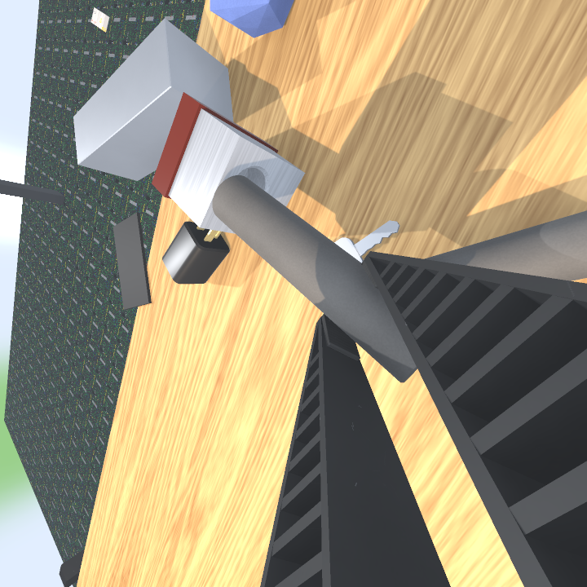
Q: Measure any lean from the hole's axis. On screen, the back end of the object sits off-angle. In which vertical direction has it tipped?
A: Up
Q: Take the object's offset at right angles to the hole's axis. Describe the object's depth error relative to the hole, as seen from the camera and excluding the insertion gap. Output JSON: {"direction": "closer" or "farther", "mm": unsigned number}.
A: {"direction": "closer", "mm": 15.5}
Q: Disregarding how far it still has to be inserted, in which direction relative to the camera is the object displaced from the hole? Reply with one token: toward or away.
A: toward
